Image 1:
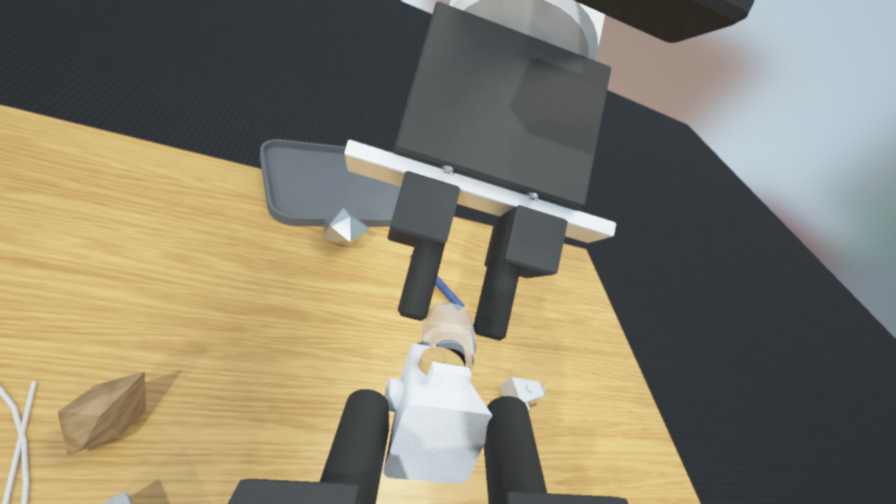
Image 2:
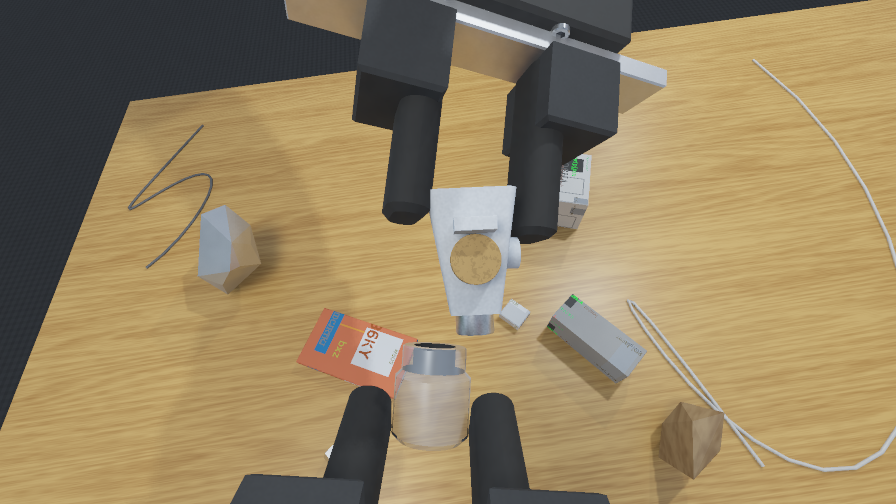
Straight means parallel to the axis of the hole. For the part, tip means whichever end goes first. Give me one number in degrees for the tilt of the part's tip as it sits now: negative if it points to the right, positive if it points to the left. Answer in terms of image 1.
+7°
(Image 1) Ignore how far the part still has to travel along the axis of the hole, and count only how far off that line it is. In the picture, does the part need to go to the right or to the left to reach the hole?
It needs to go to the right.
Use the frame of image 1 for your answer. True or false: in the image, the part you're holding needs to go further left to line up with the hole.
False
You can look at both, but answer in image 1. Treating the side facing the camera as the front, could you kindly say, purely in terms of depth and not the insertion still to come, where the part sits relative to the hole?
In front of it
